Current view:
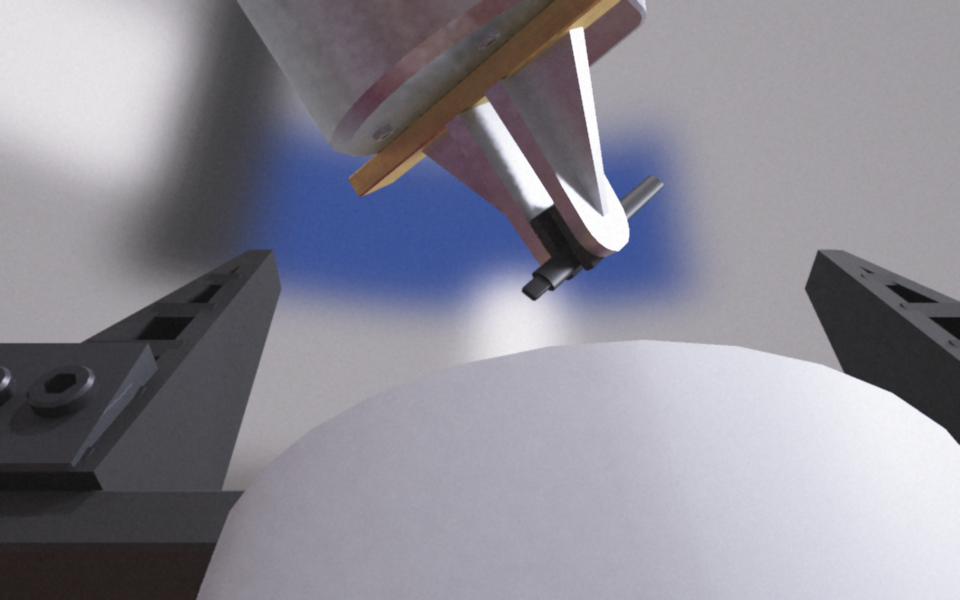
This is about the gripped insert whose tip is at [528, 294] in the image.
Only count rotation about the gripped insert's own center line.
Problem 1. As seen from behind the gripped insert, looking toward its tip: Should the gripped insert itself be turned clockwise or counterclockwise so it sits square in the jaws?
counterclockwise
